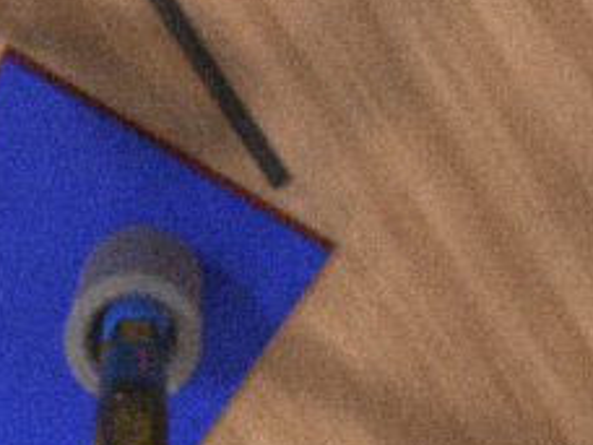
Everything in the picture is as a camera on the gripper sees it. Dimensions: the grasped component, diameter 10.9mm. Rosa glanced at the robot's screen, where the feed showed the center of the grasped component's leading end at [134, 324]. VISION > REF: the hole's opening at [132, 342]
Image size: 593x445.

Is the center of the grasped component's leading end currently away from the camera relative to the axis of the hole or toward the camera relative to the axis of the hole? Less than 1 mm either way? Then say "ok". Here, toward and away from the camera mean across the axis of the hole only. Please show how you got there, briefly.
Leading end at [134, 324], hole at [132, 342]
Gap along the axis ≈ 2.0 mm
Pushed straight in, it lands at [135, 320]
Its miss has a component of 21.9 px toward the camera
Scale that way ≈ 5.41 px/mm
Offset = 21.9 / 5.41 = 4.0 mm
Answer: toward

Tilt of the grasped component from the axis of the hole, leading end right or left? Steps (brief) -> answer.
Leading end at [134, 324]
30 mm back along its center line: [132, 385]
If it were straight, that would be at [125, 386]
The difference has a component of 6.8 px right
At about 6.39 px/mm, that's 6.8 / 6.39 = 1.1 mm
Its back end leans asin(1.1 / 30) = 2° that way, so its leading end points left
Answer: left

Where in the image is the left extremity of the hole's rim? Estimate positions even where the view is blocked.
[88, 336]

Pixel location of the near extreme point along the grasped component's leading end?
[138, 299]
